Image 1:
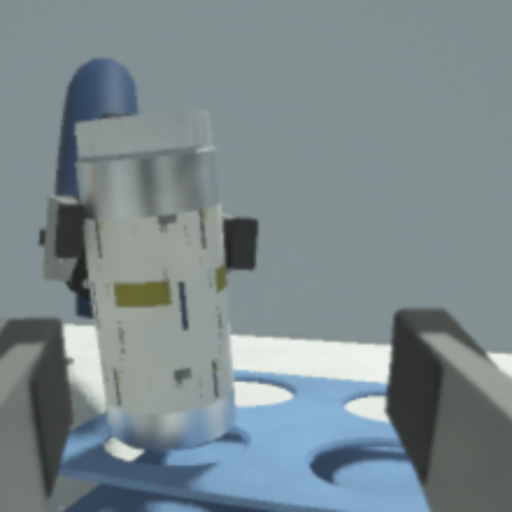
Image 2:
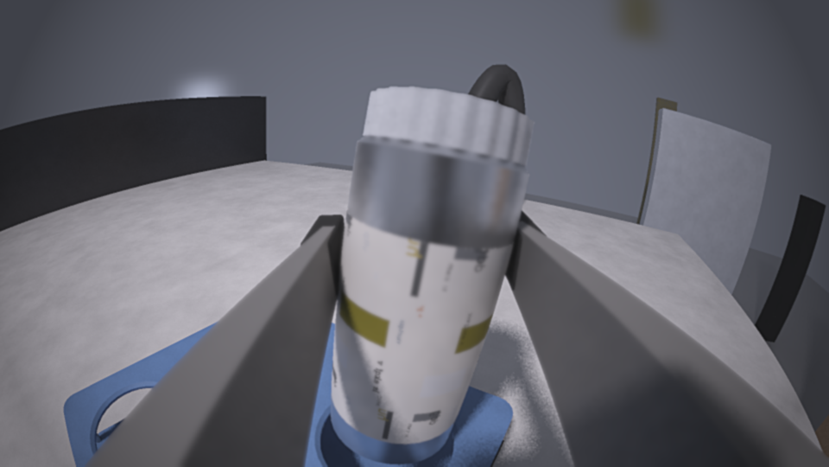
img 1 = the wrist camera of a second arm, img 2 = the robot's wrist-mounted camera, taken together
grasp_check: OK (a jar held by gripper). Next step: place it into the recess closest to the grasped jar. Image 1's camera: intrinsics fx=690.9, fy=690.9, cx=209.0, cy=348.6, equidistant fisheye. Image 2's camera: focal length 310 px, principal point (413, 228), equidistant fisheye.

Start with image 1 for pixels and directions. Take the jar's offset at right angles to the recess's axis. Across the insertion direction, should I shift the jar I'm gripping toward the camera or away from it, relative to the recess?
I should shift it away from the camera.

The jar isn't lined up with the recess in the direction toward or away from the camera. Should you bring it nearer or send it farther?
Farther

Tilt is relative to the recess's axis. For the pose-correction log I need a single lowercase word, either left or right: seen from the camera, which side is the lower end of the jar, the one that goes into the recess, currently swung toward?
right

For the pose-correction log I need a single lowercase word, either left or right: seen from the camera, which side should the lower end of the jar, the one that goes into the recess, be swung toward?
left

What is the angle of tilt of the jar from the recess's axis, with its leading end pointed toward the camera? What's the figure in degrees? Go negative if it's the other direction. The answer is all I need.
-7

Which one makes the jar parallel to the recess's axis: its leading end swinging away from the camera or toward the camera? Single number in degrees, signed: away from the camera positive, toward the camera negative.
-7
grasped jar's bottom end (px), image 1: (173, 425)
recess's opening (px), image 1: (175, 438)
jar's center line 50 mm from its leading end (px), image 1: (160, 302)
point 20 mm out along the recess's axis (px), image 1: (175, 390)
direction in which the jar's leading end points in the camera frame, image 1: [0.08, 0.95, 0.32]
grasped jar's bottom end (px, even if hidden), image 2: (390, 418)
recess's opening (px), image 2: (387, 435)
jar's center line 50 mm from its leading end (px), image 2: (411, 322)
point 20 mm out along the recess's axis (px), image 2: (387, 409)
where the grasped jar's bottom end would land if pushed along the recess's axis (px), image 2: (390, 427)
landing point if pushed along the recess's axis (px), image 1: (173, 442)

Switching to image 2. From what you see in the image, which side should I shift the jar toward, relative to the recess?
The left

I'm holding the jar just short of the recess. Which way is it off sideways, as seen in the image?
Right.
